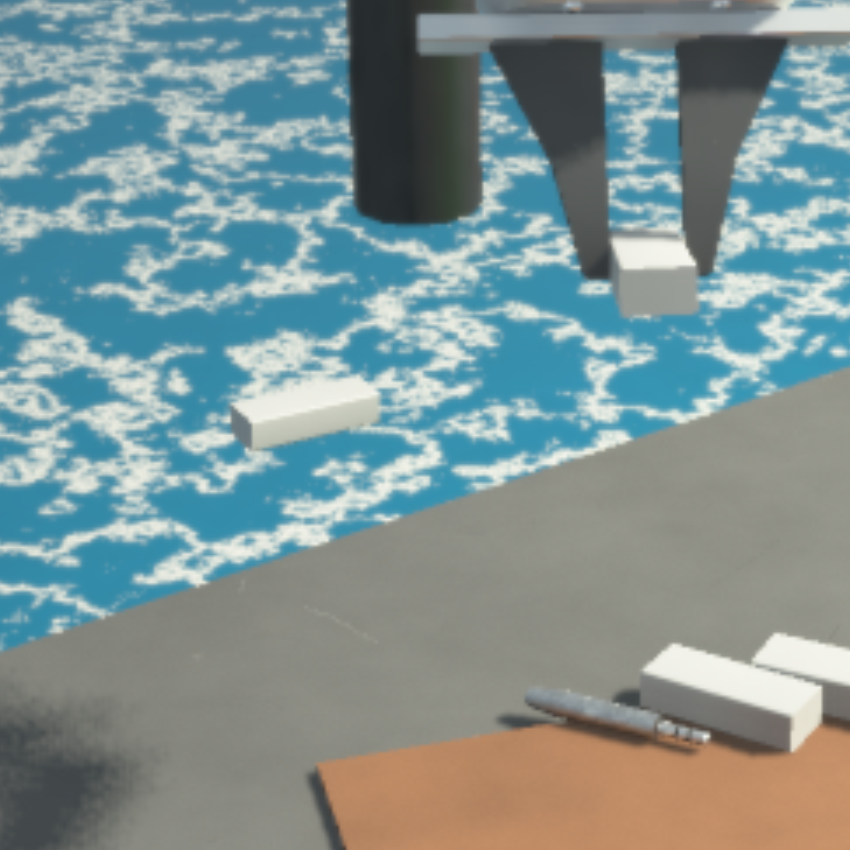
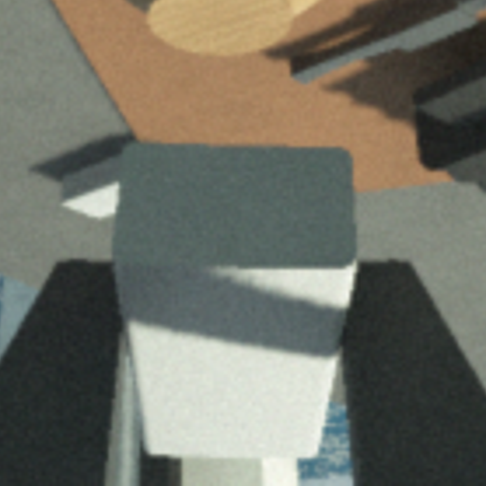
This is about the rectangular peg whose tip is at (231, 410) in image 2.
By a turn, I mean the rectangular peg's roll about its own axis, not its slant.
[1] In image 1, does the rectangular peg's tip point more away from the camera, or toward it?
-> toward
